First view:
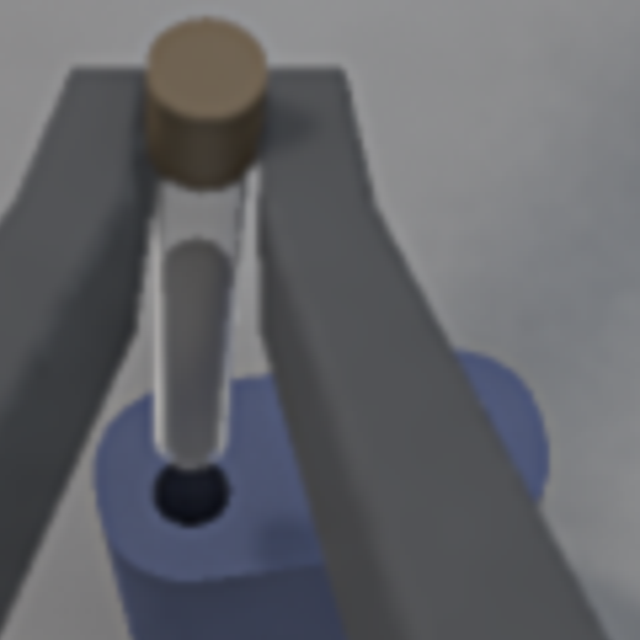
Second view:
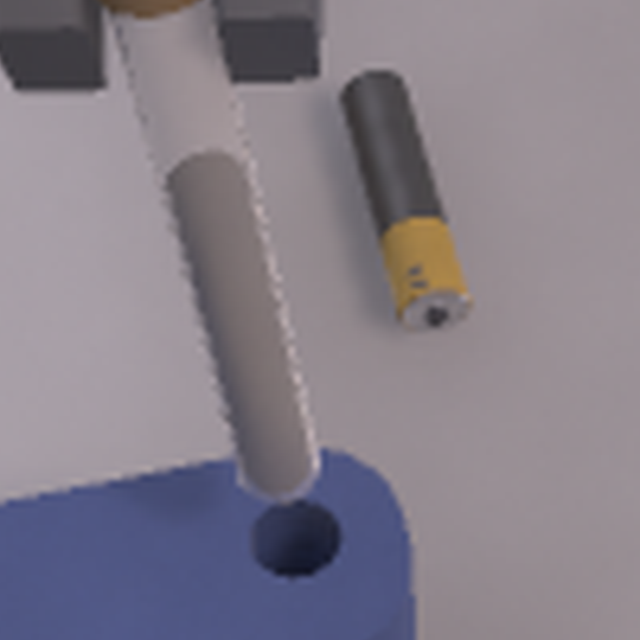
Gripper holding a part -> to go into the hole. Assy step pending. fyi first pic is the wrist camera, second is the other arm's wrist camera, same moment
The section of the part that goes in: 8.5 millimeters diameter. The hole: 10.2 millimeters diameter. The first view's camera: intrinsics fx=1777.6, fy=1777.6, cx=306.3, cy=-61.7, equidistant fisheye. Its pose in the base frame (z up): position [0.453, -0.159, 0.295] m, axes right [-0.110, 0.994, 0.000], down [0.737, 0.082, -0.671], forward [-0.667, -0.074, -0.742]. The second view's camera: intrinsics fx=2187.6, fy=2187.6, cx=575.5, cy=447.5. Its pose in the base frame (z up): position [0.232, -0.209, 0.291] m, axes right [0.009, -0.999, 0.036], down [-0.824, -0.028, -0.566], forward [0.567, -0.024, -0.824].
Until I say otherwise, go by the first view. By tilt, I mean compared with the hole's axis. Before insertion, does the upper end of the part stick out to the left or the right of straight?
right

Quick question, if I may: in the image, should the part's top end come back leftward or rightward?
It should come back 4° leftward.

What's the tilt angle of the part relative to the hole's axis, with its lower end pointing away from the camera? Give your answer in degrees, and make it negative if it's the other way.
4
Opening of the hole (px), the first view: (191, 491)
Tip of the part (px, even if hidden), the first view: (190, 440)
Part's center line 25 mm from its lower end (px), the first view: (194, 351)
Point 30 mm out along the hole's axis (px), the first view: (176, 383)
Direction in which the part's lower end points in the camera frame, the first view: [-0.07, 0.63, 0.77]
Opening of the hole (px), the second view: (295, 538)
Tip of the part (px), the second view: (280, 474)
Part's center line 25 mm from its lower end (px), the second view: (241, 319)
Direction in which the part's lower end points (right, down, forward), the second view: [0.04, 0.60, 0.80]
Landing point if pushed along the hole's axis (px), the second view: (289, 543)
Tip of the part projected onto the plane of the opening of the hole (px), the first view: (196, 487)

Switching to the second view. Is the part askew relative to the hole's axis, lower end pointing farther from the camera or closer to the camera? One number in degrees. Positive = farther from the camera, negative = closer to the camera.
-3

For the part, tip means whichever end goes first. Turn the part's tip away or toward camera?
away

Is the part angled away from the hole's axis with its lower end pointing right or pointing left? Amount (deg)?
4 degrees right

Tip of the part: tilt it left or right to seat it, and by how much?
Left by 4°
